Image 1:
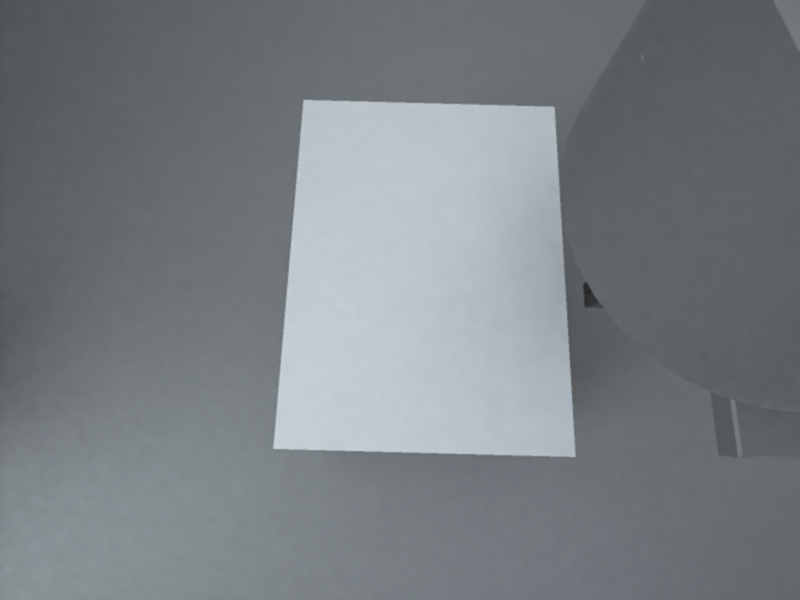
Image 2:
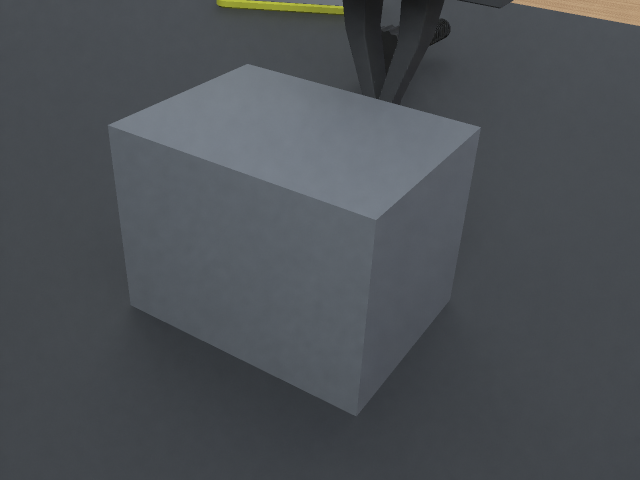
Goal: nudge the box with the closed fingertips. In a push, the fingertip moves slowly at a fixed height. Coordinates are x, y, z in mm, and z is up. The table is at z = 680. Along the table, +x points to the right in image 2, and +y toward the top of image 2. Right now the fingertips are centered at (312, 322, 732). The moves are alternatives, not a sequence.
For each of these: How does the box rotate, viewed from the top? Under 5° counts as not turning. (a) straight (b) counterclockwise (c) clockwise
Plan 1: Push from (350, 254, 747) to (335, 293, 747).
b
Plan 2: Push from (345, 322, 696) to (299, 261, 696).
c
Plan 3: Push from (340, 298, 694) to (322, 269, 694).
c
